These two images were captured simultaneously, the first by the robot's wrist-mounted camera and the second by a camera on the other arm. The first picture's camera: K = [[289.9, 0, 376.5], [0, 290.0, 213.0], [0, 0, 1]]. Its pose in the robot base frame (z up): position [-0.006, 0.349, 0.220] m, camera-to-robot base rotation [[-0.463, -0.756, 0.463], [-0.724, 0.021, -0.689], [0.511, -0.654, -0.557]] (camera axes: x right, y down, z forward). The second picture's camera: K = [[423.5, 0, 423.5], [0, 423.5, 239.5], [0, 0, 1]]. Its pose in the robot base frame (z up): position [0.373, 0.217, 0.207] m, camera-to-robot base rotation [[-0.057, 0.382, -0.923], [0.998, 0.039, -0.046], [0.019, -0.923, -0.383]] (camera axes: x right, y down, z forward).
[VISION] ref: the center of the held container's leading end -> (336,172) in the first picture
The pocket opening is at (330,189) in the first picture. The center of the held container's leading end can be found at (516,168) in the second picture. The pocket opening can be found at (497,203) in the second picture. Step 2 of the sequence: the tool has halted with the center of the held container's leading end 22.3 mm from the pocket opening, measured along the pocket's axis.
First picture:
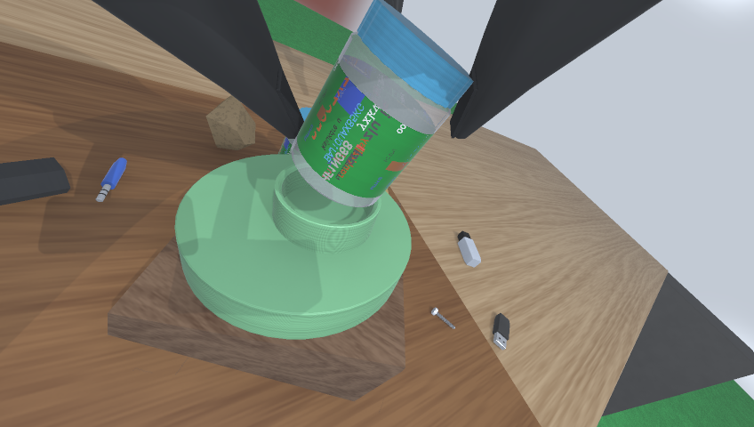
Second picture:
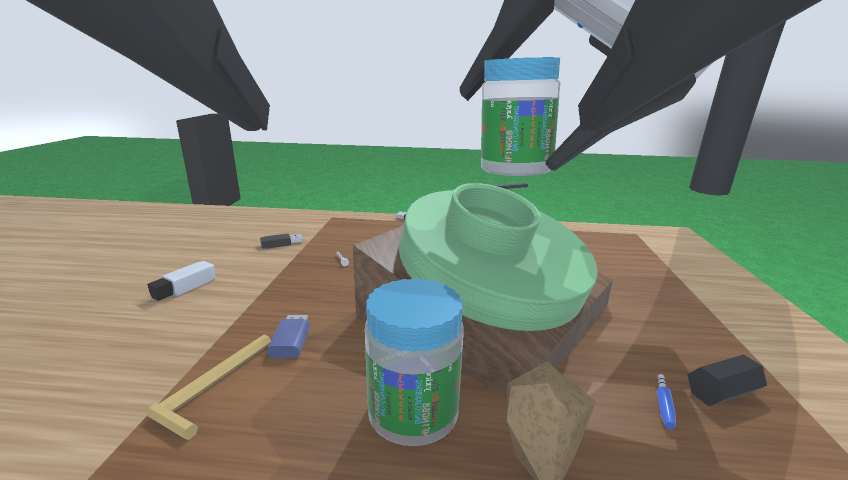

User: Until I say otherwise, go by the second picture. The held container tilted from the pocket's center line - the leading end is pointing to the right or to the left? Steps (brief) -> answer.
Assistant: Leading end at (516,168)
50 mm back along its center line: (520,91)
If it were straight, that would be at (542,95)
The difference has a component of 22.9 px to the left
At about 1.6 px/mm, that's 22.9 / 1.6 = 14.3 mm
Its tail end leans asin(14.3 / 50) = 17° that way, so its leading end points to the right
So: right
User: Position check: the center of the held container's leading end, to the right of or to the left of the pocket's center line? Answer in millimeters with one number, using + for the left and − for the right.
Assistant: -4.6
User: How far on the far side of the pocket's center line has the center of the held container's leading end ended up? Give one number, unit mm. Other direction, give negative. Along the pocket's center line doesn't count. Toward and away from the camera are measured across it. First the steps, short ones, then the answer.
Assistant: The second picture: leading end at (516,168), pocket at (497,203)
The first picture: leading end at (336,172), pocket at (330,189)
Let g be the gap along the axis, d the offset away from the second picture's camera, and s the offset to the right in the second picture
s ≈ 4.6 mm
In the second picture it looks 26.4 mm out along the axis: 0.92 g + 0.4 d = 26.4
In the first picture it looks 9.0 mm out along the axis: 0.81 g - 0.55 d - 0.21 s = 9.0
Solving: g = 22.3 mm, d = 14.7 mm
So: 14.7
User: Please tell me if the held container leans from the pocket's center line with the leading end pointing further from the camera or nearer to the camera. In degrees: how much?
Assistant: 7° nearer
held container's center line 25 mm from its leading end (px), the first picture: (363,132)
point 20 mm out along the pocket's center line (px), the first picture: (337,160)
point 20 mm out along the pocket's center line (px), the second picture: (506,177)
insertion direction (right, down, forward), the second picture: [-0.21, 0.83, 0.52]
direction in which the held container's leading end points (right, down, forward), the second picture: [0.03, 0.94, 0.35]
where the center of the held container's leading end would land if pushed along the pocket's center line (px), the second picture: (506,197)
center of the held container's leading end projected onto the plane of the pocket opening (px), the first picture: (328,206)
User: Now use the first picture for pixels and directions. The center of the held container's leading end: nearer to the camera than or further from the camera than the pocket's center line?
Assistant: nearer
